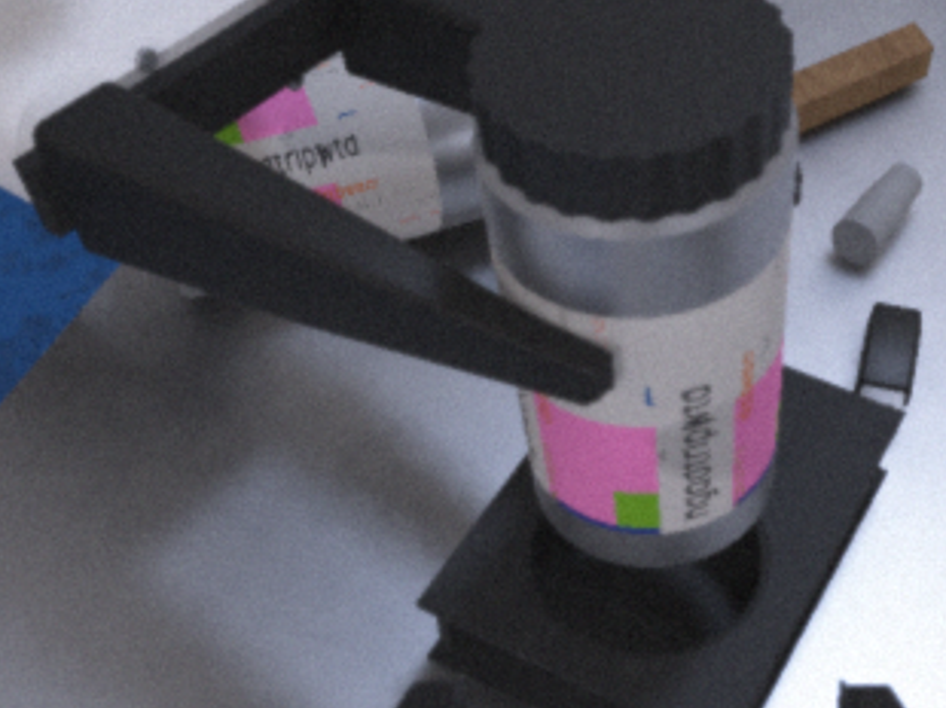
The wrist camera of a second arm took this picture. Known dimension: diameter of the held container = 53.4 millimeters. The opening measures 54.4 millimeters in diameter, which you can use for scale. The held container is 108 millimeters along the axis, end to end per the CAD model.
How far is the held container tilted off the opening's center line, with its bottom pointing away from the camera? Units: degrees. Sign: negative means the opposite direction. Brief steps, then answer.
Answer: If it were straight, the held container would be seen about 38° from end-on
It's seen about 37° from end-on
Its top leans 38 - 37 = 1° closer to the camera, so its bottom points farther from the camera
Final answer: 1
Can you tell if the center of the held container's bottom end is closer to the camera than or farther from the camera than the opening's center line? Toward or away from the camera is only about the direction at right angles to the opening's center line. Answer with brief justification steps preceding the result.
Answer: Bottom at (653, 472), opening at (646, 550)
Gap along the axis ≈ 20.2 mm
Pushed straight in, it lands at (650, 524)
Its miss has a component of 25.6 px farther from the camera
Scale that way ≈ 3.48 px/mm
Offset = 25.6 / 3.48 = 7.4 mm
Final answer: farther
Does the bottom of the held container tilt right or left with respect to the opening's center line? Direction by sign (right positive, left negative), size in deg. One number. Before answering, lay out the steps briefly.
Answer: Bottom at (653, 472)
50 mm back along its center line: (644, 314)
If it were straight, that would be at (664, 311)
The difference has a component of 18.9 px left
At about 5.22 px/mm, that's 18.9 / 5.22 = 3.6 mm
Its top leans asin(3.6 / 50) = 4° that way, so its bottom points right
Final answer: 4
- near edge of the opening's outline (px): (640, 650)
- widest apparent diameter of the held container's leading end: 220 px
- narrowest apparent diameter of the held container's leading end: 175 px
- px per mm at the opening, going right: 4.3
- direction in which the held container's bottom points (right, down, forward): [0.06, 0.56, 0.83]
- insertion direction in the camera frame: [-0.02, 0.57, 0.82]
